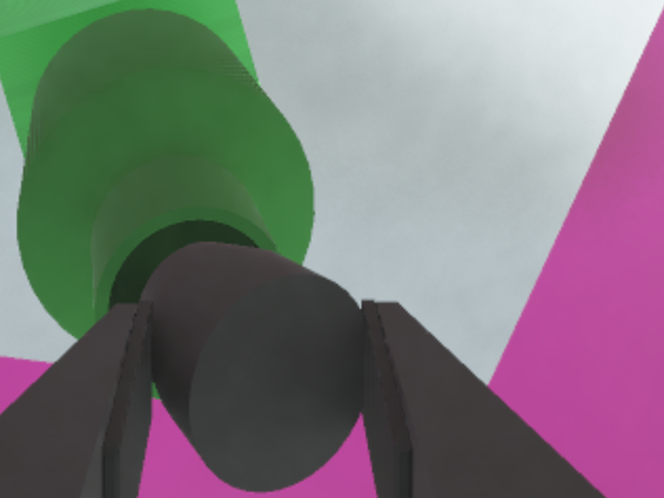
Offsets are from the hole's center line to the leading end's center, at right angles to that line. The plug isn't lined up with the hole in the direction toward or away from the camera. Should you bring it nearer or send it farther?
Farther
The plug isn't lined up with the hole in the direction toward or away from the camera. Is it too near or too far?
Too near
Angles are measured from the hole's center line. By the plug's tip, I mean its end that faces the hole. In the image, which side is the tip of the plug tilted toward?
Left
